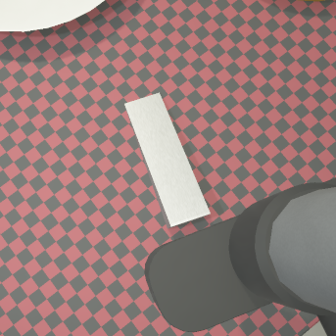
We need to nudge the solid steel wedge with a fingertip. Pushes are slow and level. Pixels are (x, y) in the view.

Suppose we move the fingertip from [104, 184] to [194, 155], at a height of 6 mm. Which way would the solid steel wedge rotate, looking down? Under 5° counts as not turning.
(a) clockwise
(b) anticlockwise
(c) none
a
